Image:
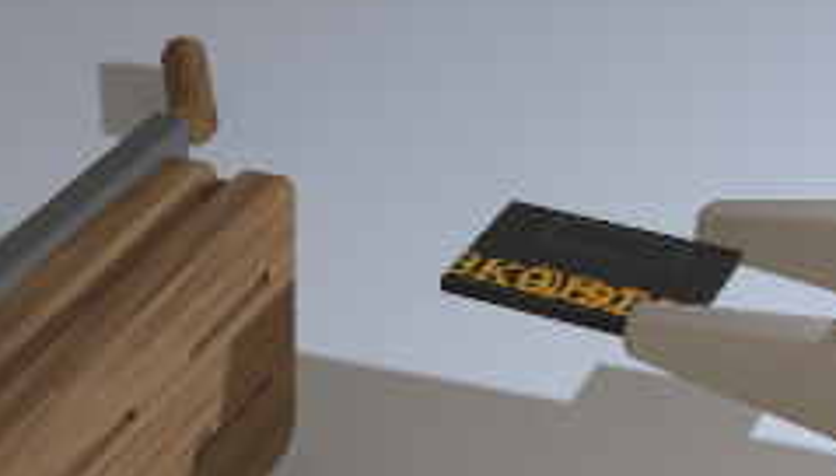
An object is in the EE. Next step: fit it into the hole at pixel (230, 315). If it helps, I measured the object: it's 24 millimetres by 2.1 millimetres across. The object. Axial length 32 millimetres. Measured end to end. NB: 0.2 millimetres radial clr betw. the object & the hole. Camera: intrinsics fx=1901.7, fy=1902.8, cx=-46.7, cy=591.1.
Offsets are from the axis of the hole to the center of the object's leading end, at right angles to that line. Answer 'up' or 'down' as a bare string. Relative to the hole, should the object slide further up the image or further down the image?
down
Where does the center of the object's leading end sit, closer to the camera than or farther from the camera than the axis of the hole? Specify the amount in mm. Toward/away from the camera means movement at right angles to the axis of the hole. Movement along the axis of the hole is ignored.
farther, 10 mm
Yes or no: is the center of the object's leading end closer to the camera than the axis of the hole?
no
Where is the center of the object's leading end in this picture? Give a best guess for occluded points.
(476,244)
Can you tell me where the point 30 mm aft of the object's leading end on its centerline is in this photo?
(695,296)
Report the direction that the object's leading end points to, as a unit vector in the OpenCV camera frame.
[-0.82, -0.32, 0.48]
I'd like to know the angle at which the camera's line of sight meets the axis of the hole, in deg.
66°
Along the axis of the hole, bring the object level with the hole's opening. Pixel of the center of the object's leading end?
(283,207)
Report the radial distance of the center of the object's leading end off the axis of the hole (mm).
19 mm
